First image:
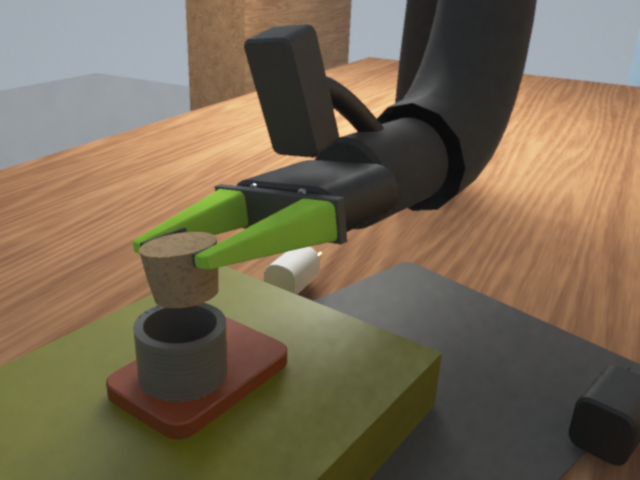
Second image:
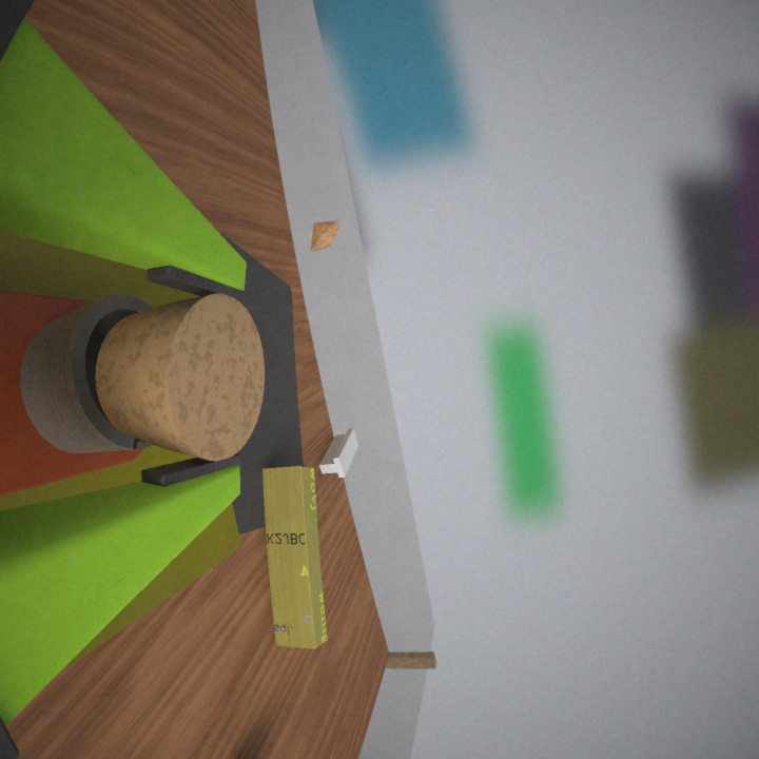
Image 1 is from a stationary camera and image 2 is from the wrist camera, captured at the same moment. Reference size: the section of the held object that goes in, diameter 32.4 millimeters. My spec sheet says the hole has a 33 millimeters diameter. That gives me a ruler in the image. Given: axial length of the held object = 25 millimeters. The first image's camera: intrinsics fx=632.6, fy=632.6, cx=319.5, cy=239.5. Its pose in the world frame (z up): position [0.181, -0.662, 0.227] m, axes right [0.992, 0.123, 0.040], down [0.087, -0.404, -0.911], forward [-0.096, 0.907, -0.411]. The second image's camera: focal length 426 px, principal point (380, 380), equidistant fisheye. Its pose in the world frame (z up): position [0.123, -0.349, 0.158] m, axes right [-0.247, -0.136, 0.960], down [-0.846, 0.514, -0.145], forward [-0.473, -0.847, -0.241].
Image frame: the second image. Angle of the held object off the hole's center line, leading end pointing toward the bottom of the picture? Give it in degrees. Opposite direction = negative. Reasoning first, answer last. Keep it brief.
Leading end at (142, 375)
20 mm back along its center line: (206, 377)
If it were straight, that would be at (205, 360)
The difference has a component of 15.7 px toward the bottom of the picture
At about 4.74 px/mm, that's 15.7 / 4.74 = 3.3 mm
Its back end leans asin(3.3 / 20) = 9° that way, so its leading end points toward the top of the picture
Final answer: -9
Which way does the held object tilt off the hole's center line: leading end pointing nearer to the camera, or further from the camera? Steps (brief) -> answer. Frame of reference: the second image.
Leading end at (142, 375)
20 mm back along its center line: (206, 377)
If it were straight, that would be at (205, 360)
The difference has a component of 1.9 px nearer to the camera
At about 2.78 px/mm, that's 1.9 / 2.78 = 0.7 mm
Its back end leans asin(0.7 / 20) = 2° that way, so its leading end points further from the camera
Final answer: Further
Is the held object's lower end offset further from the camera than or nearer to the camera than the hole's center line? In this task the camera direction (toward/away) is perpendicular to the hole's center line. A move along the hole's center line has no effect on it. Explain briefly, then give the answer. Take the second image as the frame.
The second image: leading end at (142, 375), hole at (133, 370)
The first image: leading end at (186, 294), hole at (180, 323)
Let g be the gap along the axis, d the offset away from the second image's camera, and s the offset downward in the second image
s ≈ 1.8 mm
In the second image it looks 1.8 mm out along the axis: 0.69 g + 0.72 d - 0.01 s = 1.8
In the first image it looks 12.6 mm out along the axis: 0.85 g - 0.39 d + 0.34 s = 12.6
Solving: g = 10.6 mm, d = -7.6 mm
Final answer: Nearer
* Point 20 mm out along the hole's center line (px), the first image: (178, 284)
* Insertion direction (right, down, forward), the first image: [-0.04, 0.91, 0.41]
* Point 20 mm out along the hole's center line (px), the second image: (188, 356)
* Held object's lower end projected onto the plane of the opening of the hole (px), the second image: (114, 381)
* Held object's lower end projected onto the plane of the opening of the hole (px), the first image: (187, 314)
